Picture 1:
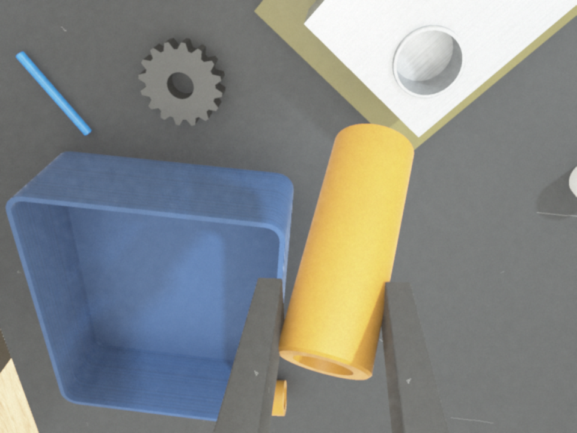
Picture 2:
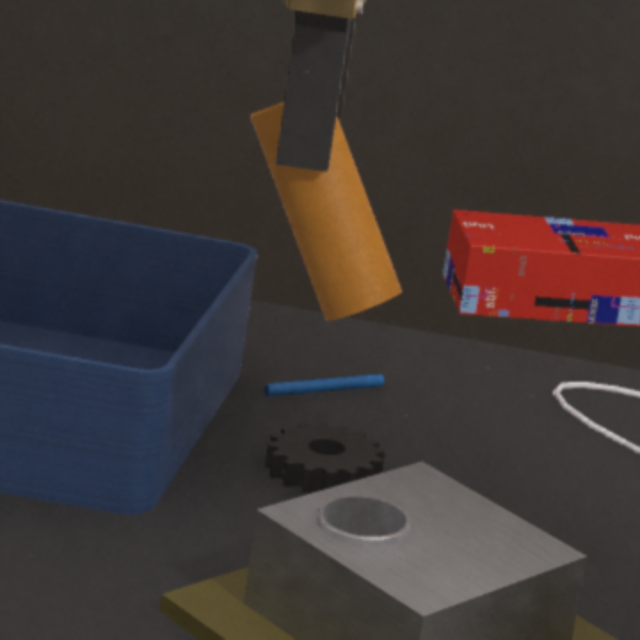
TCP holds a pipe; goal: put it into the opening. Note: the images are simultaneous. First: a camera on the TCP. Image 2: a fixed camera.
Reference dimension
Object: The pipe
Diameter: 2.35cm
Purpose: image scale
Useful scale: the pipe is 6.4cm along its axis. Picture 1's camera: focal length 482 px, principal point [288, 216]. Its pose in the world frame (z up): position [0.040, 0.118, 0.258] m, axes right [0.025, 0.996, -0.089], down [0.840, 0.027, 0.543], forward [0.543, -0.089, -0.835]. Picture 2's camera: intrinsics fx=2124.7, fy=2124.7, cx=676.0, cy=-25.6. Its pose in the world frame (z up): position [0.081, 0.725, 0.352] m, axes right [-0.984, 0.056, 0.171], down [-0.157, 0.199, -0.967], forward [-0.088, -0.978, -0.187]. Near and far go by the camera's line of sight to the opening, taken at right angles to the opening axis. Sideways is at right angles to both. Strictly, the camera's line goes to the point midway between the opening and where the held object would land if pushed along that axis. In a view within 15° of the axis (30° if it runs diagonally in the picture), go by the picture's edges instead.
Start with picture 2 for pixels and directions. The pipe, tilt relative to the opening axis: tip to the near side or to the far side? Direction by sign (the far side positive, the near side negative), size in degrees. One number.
-14
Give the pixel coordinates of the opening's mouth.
[364, 516]
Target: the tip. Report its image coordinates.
[364, 305]
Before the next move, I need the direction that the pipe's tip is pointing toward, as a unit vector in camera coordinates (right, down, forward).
[0.35, 0.94, 0.00]
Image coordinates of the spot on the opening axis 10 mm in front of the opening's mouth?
[369, 484]
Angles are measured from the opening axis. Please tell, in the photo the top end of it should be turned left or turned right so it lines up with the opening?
right
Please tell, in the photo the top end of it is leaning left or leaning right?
left
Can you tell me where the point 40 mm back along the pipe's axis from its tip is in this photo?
[316, 178]
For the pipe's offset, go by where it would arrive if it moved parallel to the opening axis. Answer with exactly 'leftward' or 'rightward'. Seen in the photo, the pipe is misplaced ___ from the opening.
leftward
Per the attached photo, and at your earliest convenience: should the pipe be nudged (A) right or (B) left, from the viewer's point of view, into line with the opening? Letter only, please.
A
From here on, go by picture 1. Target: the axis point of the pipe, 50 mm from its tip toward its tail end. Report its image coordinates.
[335, 309]
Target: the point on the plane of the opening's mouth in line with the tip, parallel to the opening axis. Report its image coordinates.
[365, 90]
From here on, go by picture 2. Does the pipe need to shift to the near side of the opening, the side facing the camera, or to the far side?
near
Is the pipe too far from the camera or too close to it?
Too far from the camera, by 23.3 mm.
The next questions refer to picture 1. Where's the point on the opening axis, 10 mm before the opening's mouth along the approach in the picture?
[433, 71]
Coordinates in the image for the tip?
[373, 149]
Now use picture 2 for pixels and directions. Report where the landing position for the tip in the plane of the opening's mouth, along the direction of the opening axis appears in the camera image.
[337, 477]
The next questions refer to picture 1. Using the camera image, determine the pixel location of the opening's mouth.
[429, 63]
